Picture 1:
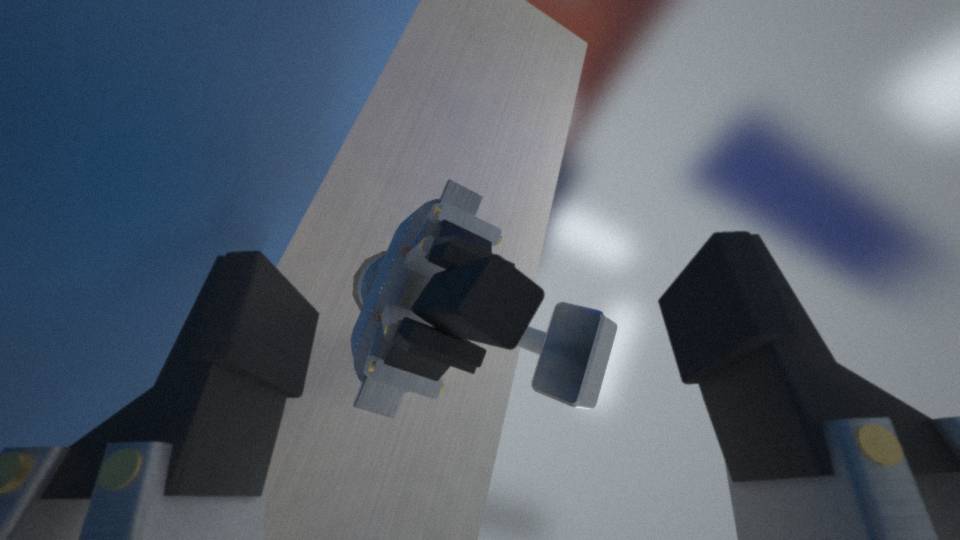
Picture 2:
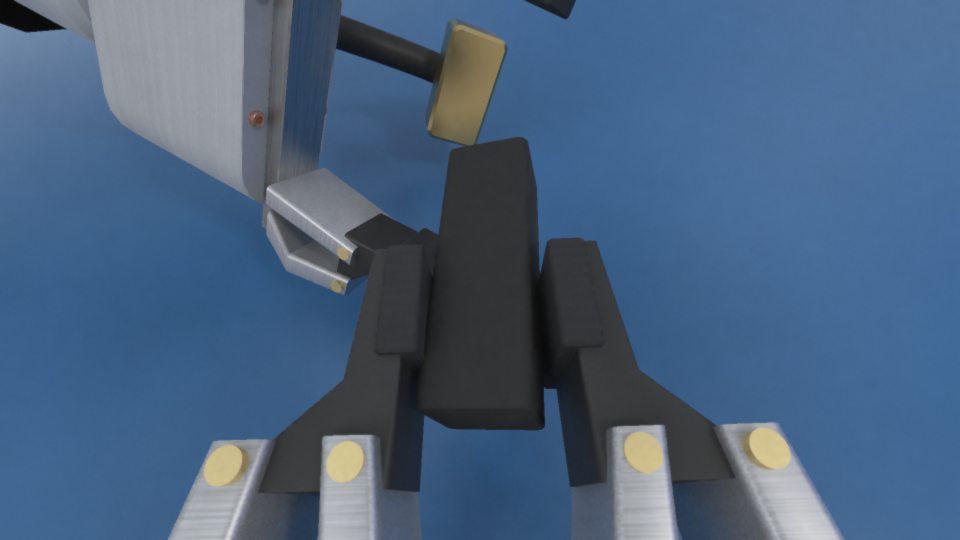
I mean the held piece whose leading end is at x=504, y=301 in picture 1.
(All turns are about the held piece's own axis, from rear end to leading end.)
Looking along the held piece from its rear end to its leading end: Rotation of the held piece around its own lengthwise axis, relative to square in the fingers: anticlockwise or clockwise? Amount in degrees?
Anticlockwise, 13°
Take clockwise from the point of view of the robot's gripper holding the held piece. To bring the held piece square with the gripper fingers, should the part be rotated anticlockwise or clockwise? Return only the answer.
Clockwise
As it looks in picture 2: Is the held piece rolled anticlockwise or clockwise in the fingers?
Anticlockwise
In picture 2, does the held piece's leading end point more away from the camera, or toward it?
Away
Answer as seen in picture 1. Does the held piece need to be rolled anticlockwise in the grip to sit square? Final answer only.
Yes
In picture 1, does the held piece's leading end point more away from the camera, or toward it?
Toward
